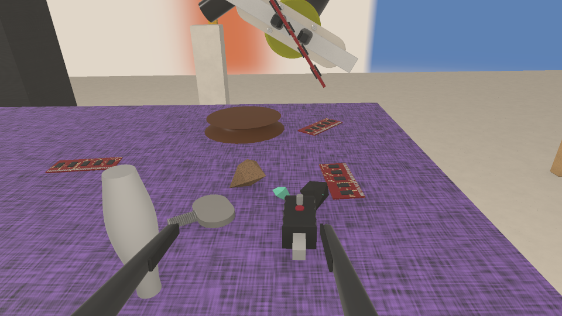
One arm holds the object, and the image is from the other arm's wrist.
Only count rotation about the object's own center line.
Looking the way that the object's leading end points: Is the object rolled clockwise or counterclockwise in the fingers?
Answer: Counterclockwise
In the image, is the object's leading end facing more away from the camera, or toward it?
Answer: Toward
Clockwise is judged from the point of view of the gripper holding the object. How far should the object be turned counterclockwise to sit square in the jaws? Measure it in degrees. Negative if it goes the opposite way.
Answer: -28
